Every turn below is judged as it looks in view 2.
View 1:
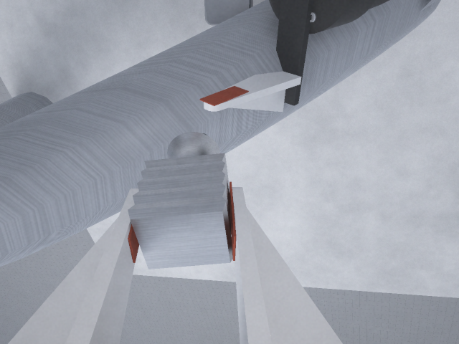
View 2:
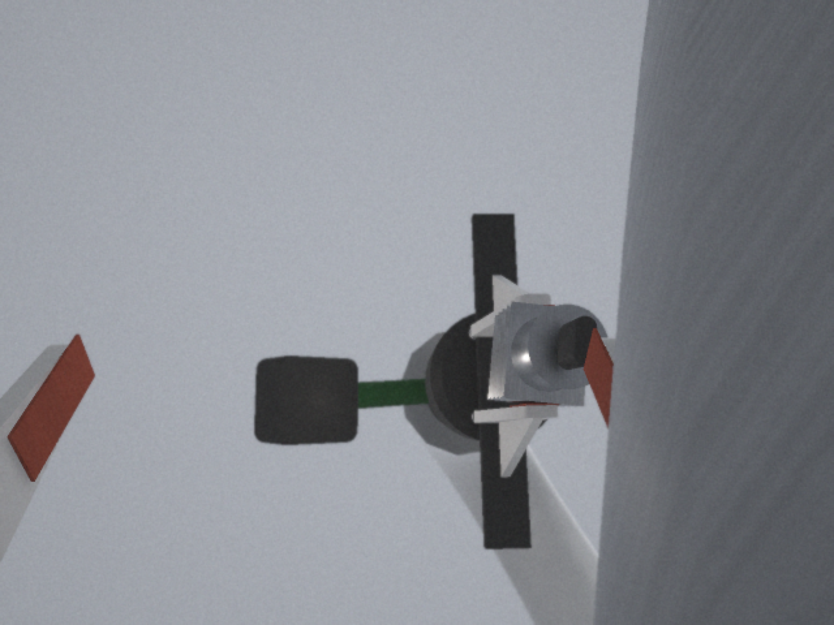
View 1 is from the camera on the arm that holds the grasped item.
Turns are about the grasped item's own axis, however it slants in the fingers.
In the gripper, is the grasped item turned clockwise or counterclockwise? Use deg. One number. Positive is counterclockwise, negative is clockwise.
-7
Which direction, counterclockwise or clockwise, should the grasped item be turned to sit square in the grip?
Counterclockwise
